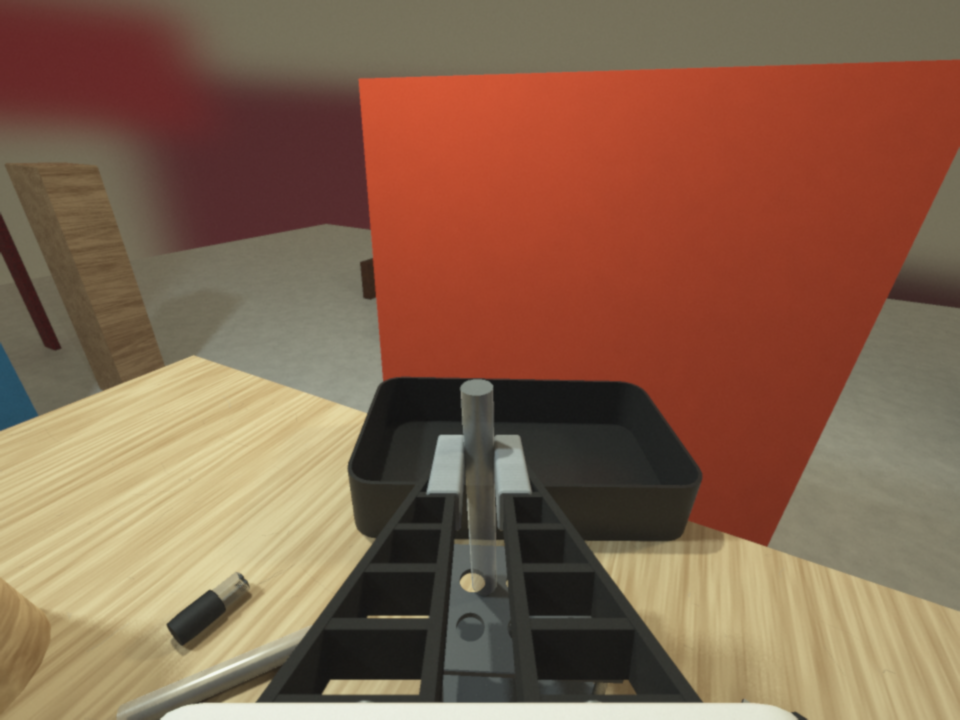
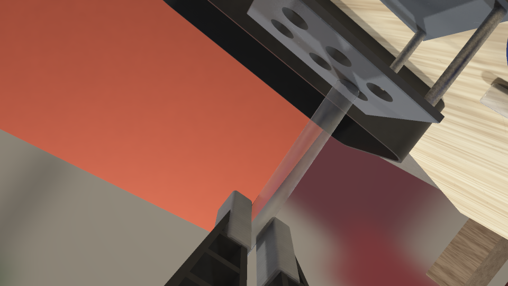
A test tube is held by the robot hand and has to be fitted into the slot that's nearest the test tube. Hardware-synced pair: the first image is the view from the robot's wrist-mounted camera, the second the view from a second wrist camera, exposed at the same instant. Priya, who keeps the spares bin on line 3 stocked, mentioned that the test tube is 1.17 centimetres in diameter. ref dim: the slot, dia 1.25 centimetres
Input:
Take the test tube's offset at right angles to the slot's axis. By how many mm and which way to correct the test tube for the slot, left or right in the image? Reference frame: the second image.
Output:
4.6 mm right
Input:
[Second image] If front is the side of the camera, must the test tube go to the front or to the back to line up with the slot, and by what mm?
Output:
To the back, 4.3 mm.
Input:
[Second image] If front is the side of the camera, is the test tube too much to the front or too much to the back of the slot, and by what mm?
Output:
Too much to the front, 4.3 mm.
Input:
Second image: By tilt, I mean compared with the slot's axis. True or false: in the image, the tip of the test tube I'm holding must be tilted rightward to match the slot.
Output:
True
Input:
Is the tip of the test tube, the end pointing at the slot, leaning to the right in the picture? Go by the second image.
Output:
No
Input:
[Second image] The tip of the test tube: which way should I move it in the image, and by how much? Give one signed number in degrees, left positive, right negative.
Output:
-3.3°
